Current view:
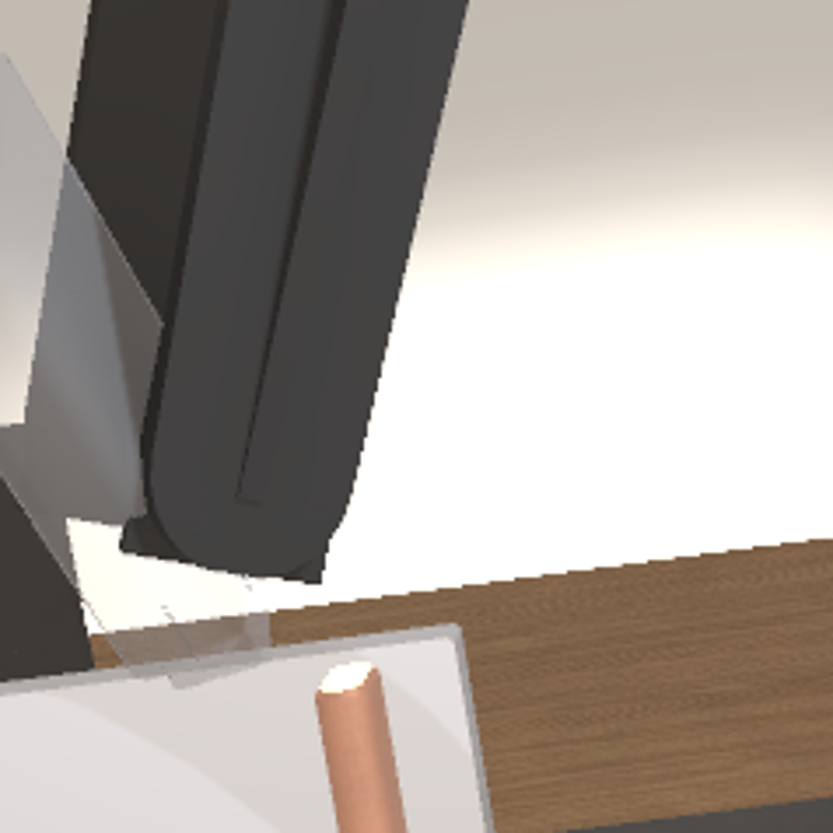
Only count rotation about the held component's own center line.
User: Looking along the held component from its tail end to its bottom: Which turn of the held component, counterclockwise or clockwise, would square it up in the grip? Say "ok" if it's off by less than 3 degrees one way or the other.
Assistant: counterclockwise
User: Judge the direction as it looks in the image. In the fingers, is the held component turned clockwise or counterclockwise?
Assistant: clockwise
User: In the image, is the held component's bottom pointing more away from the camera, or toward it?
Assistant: away
